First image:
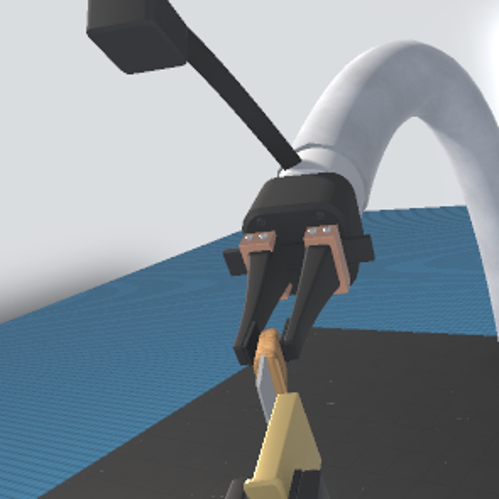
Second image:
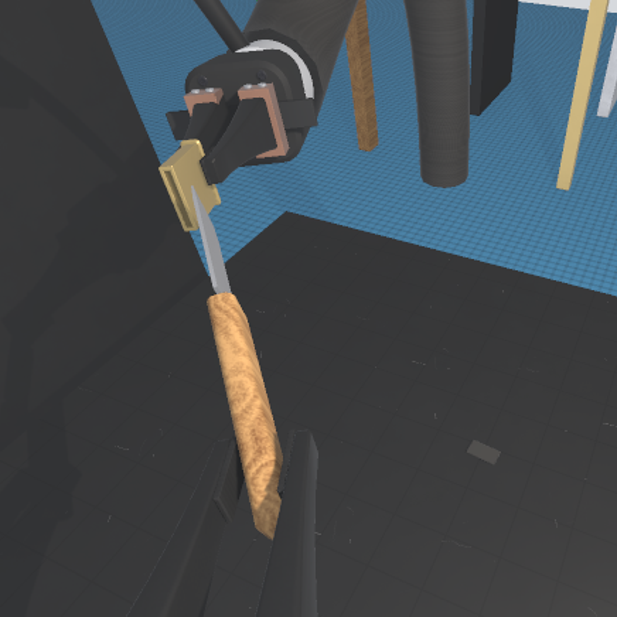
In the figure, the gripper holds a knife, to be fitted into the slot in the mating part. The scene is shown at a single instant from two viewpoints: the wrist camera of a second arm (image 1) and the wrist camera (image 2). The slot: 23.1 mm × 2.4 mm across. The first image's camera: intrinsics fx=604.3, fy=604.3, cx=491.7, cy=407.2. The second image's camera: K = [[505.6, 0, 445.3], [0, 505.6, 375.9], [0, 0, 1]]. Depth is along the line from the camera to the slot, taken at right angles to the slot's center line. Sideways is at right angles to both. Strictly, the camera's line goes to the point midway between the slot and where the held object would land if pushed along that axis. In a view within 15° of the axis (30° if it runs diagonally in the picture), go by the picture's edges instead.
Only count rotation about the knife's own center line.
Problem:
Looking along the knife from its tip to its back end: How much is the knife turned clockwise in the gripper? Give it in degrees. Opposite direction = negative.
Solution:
-3
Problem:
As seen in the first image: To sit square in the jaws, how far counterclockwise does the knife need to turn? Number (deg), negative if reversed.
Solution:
-3
